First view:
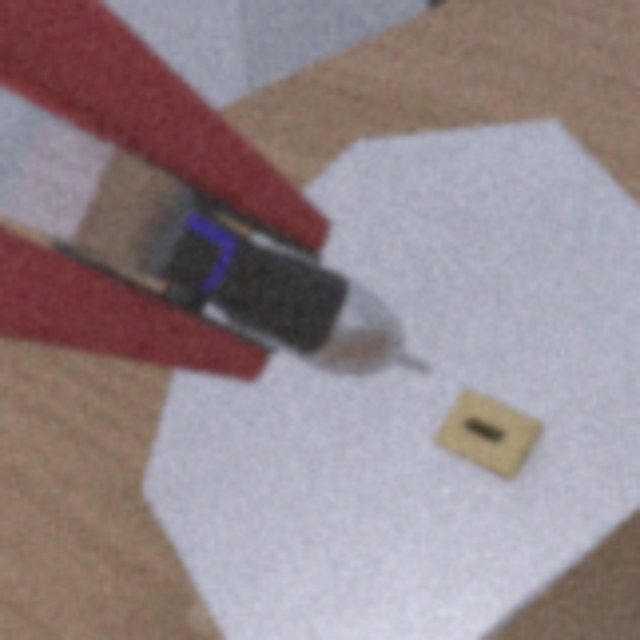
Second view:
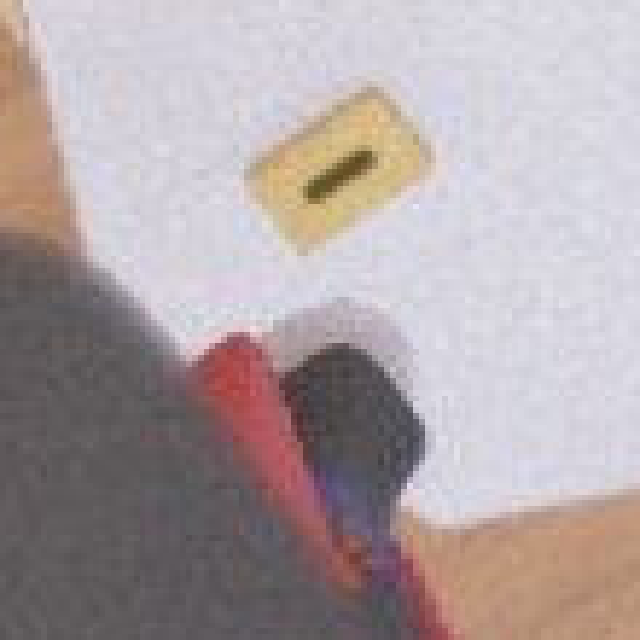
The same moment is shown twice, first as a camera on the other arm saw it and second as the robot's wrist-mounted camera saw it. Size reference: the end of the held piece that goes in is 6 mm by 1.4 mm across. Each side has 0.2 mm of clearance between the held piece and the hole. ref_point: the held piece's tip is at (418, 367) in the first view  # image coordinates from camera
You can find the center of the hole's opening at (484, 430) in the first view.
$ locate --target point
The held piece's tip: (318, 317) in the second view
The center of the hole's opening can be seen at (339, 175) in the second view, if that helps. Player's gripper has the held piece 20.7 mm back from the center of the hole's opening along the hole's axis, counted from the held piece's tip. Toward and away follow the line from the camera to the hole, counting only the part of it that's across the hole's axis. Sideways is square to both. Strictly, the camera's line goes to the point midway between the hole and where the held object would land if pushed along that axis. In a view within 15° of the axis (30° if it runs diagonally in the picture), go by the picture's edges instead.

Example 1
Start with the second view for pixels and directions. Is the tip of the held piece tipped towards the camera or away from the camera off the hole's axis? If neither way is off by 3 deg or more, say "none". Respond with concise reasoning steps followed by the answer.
Tip at (318, 317)
20 mm back along its center line: (301, 432)
If it were straight, that would be at (330, 469)
The difference has a component of 38.3 px towards the camera
At about 15.3 px/mm, that's 38.3 / 15.3 = 2.5 mm
Its rear end leans asin(2.5 / 20) = 7° that way, so its tip points away from the camera
Final answer: away
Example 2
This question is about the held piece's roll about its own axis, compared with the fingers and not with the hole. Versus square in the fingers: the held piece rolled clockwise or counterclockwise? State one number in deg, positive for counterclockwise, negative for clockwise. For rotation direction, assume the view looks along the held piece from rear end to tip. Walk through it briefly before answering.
Across its tip, its midline runs from (313, 311) to (323, 324)
Square in the fingers, that would run from (313, 311) to (322, 324)
So it's rolled about 2° counterclockwise
Final answer: +2
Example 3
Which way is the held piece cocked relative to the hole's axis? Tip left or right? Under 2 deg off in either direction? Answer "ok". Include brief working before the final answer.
Tip at (318, 317)
20 mm back along its center line: (301, 432)
If it were straight, that would be at (330, 469)
The difference has a component of 24.9 px left
At about 16.84 px/mm, that's 24.9 / 16.84 = 1.5 mm
Its rear end leans asin(1.5 / 20) = 4° that way, so its tip points right
Final answer: right
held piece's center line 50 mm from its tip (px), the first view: (113, 209)
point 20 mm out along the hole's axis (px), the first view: (403, 361)
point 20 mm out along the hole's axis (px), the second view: (352, 292)
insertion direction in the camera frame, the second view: [0.00, -0.23, 0.97]
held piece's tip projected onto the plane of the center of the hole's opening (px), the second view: (308, 194)
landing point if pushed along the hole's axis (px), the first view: (500, 438)
